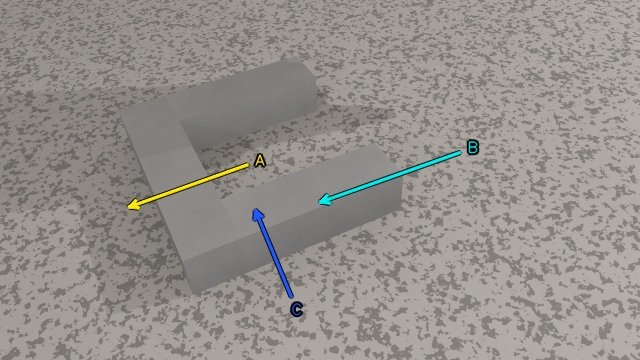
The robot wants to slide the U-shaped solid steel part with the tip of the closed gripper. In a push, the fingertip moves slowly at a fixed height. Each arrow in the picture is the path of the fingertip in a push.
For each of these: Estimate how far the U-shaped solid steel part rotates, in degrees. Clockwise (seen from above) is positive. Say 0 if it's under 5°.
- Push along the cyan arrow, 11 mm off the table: 20
